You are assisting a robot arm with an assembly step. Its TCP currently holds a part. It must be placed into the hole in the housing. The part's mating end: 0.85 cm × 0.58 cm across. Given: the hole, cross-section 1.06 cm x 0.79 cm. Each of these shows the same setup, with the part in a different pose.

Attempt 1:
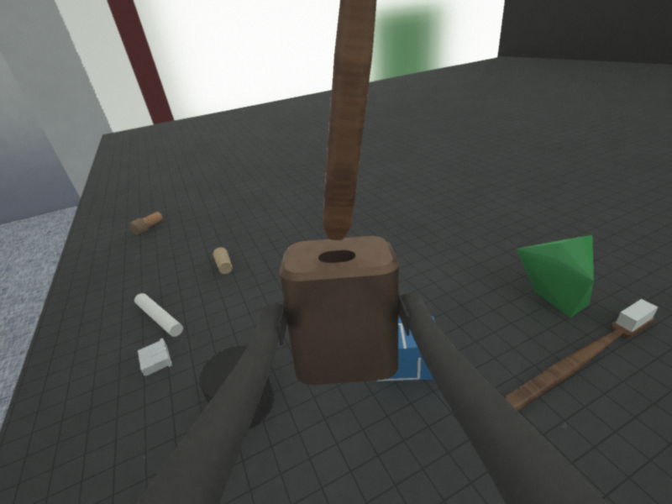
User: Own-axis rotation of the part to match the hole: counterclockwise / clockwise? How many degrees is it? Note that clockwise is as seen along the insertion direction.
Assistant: Clockwise, 1°

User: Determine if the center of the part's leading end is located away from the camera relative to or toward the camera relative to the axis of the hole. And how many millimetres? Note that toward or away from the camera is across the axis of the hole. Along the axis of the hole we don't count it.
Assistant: Away, 7.6 mm

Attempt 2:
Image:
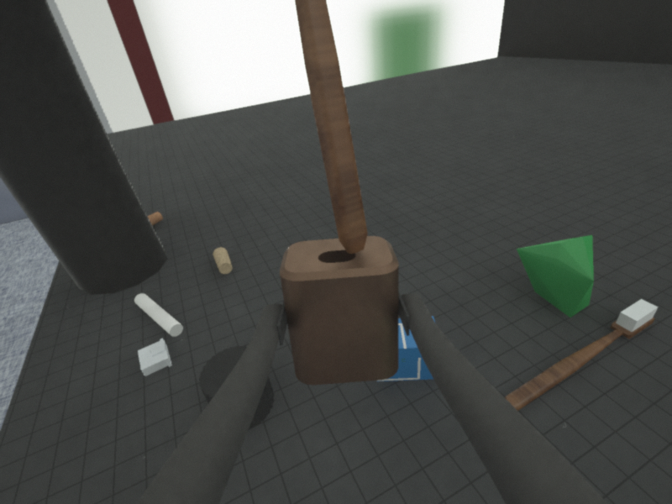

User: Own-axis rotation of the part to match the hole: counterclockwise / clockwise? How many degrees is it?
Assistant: Clockwise, 28°

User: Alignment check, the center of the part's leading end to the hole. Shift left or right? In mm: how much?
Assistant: Left, 5.4 mm

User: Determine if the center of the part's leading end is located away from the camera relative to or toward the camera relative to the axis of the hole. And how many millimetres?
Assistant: Away, 1.6 mm

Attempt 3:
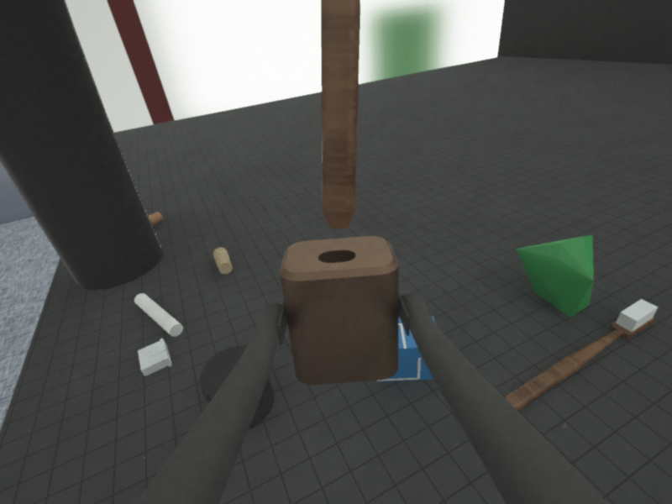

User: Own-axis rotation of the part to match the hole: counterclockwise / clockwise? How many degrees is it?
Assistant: Counterclockwise, 13°

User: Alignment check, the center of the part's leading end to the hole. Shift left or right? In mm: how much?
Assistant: Left, 1.1 mm

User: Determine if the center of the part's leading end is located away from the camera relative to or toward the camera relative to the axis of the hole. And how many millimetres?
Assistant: Toward, 2.1 mm
